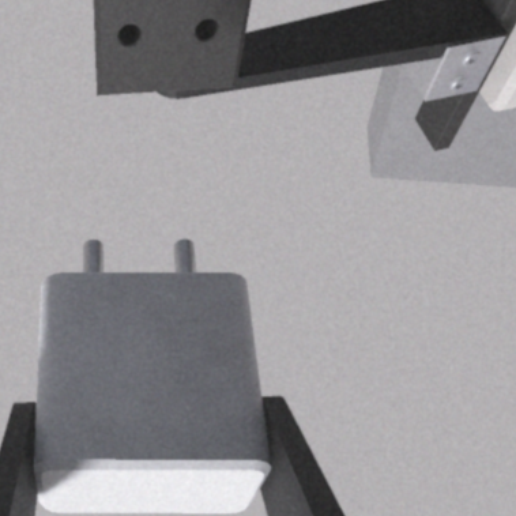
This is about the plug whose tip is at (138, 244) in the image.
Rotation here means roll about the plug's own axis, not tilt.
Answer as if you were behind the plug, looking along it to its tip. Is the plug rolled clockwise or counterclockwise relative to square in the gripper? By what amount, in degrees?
Clockwise, 3°
